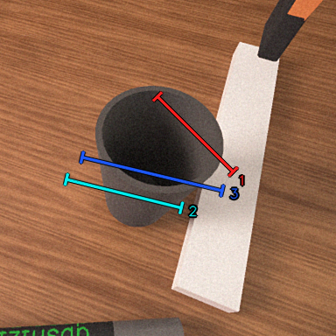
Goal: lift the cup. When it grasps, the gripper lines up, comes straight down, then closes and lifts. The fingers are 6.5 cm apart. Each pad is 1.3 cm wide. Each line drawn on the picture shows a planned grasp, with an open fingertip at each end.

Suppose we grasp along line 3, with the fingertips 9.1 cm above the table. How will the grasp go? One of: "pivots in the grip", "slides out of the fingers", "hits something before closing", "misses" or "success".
misses
